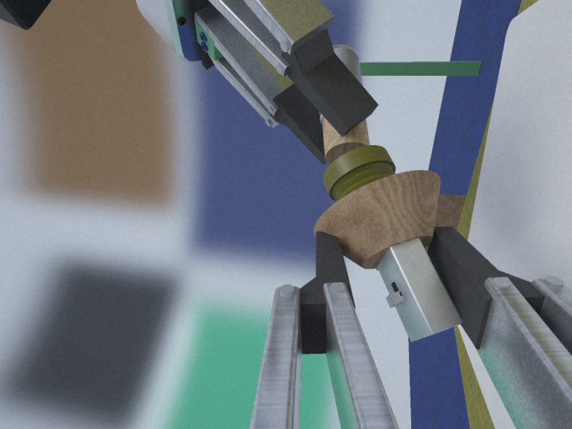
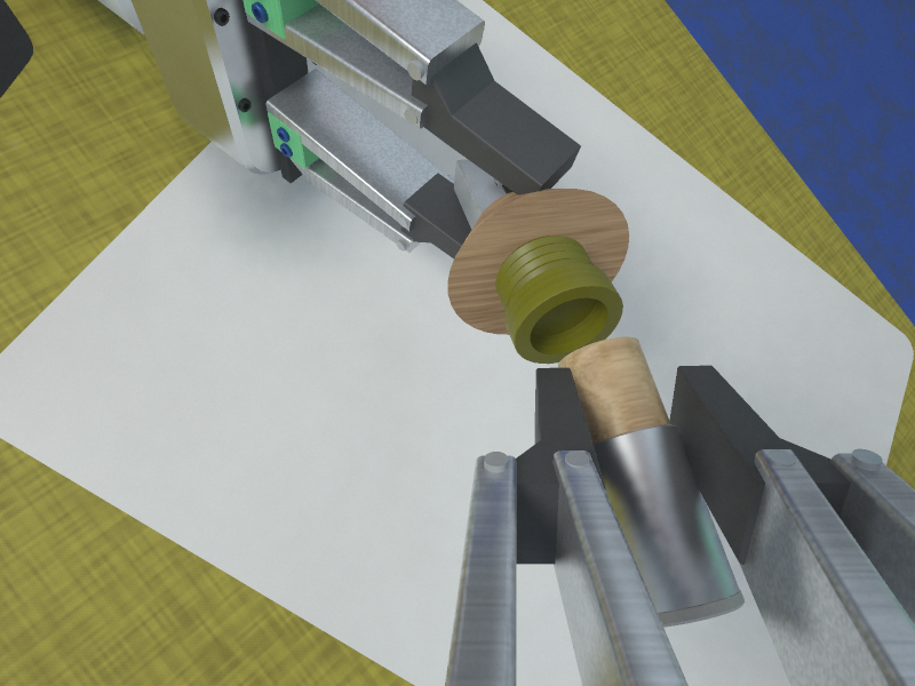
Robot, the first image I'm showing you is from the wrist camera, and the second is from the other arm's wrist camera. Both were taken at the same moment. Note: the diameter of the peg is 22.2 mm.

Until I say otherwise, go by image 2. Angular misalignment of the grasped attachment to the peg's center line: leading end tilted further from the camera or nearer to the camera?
nearer
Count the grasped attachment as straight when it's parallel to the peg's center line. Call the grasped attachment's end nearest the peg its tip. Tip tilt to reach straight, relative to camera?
14.4° away from the camera.
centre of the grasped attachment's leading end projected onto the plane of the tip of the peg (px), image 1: (352, 150)
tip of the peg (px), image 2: (598, 355)
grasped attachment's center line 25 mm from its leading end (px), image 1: (377, 213)
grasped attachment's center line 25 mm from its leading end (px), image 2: (537, 267)
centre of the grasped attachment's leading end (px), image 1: (355, 167)
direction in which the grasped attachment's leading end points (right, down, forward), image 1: [-0.30, -0.85, 0.43]
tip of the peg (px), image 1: (347, 156)
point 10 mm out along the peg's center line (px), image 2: (586, 322)
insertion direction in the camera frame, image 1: [-0.02, -0.90, 0.43]
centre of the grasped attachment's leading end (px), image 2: (569, 327)
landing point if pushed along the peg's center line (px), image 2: (580, 360)
